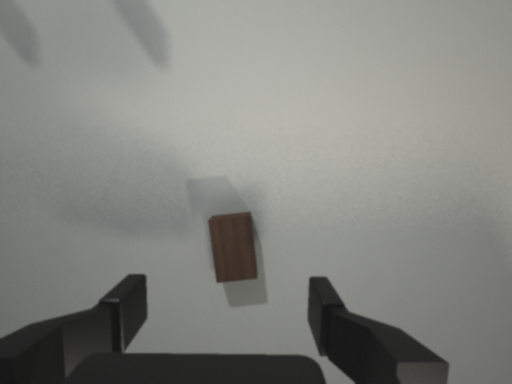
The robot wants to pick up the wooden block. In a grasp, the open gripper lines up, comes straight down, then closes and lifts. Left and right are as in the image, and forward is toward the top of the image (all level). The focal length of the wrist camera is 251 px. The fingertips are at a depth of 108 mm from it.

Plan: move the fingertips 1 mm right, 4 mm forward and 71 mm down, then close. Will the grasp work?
Yes

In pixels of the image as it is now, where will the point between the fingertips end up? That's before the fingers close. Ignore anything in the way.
(238, 239)
